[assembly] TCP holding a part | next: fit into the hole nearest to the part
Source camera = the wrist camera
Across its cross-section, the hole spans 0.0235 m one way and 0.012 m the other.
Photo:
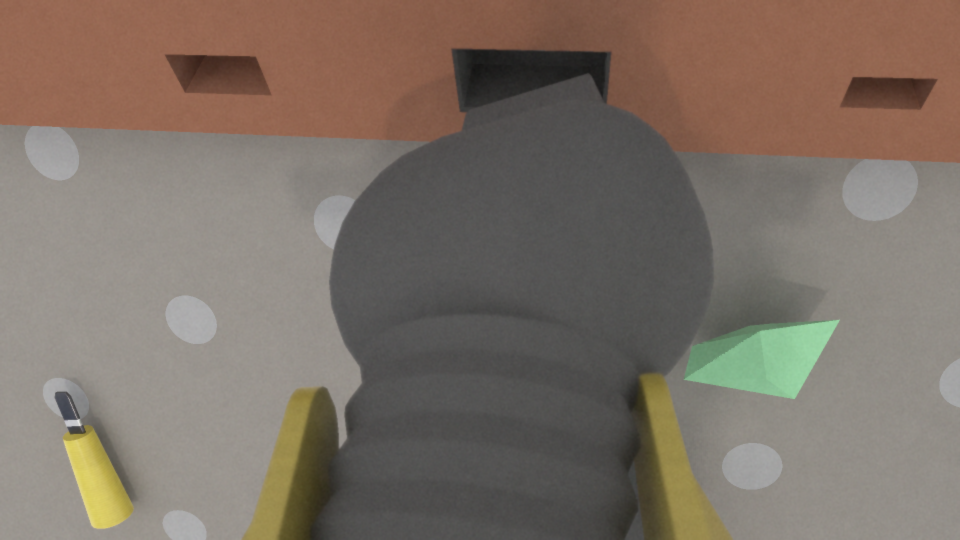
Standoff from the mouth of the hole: 7 mm
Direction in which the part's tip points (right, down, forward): [0.16, -0.81, 0.56]
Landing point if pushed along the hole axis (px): (542, 84)
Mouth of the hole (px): (530, 83)
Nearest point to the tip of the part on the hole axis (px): (526, 112)
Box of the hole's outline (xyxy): [455, 51, 607, 114]
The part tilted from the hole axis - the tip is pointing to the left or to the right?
Right
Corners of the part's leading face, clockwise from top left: (470, 109), (588, 73), (610, 117), (496, 148)
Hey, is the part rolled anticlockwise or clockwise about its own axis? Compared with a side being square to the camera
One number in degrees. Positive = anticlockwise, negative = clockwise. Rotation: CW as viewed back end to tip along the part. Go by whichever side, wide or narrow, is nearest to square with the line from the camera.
32
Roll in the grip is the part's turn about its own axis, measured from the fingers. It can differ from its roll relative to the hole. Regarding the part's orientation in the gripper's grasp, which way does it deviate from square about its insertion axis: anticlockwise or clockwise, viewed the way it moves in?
Anticlockwise
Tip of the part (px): (539, 113)
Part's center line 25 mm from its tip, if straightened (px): (523, 240)
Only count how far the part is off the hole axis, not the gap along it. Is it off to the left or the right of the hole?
right
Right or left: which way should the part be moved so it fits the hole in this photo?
left
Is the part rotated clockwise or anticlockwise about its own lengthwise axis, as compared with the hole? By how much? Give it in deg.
24 deg anticlockwise
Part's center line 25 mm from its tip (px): (518, 240)
